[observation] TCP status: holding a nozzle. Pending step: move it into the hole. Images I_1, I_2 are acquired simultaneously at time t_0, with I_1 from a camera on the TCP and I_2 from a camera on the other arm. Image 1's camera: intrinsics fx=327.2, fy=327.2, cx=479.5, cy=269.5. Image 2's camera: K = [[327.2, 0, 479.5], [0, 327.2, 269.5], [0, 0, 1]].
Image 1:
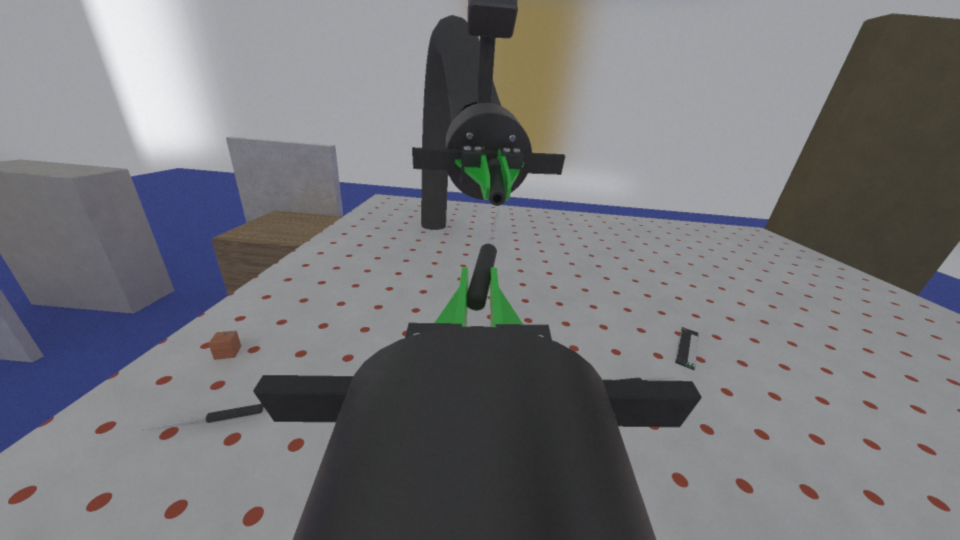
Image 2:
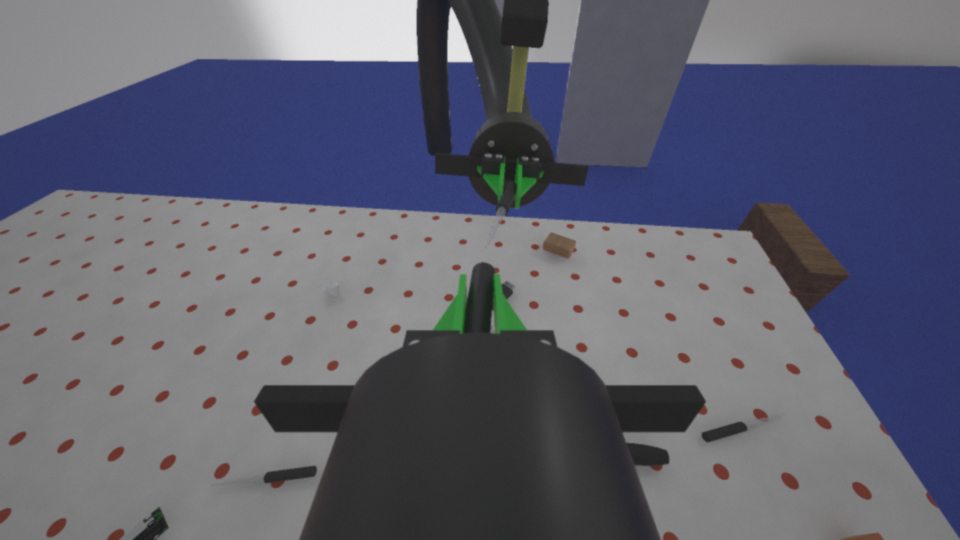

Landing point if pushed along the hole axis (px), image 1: (497, 196)
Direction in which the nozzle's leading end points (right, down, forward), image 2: [-0.23, 0.57, -0.79]
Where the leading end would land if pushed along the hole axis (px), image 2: (483, 269)
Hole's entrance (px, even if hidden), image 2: (483, 271)
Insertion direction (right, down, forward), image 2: [-0.08, 0.58, -0.81]
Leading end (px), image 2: (486, 247)

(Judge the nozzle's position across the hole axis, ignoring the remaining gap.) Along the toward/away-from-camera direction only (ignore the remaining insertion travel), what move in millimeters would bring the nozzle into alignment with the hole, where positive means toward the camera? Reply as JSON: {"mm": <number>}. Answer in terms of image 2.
{"mm": -1}

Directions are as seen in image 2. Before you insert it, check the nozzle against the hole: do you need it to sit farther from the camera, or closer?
Farther
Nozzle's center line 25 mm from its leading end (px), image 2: (495, 224)

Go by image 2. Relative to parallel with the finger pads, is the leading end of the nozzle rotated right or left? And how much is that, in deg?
9 degrees left
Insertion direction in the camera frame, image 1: [0.01, -0.60, 0.80]

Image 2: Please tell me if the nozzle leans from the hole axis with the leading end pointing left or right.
Left
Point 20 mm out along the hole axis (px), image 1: (498, 212)
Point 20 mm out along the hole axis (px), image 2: (486, 248)
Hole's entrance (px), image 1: (497, 198)
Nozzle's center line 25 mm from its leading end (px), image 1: (493, 230)
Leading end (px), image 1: (498, 210)
